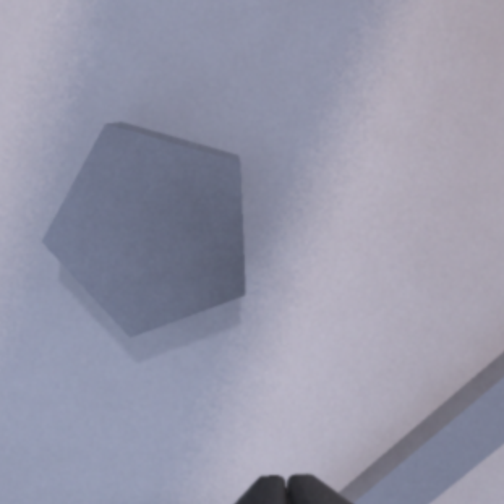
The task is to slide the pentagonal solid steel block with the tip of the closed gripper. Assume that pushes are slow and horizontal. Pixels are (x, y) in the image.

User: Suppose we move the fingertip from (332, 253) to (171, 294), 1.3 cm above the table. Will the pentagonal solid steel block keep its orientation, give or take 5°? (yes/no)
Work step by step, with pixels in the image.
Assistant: In the image, it goes mostly left.
The center of mass is at (157, 227).
The push's line passes below the center of mass.
Pushing left, below the center of mass, turns it clockwise.
Answer: no
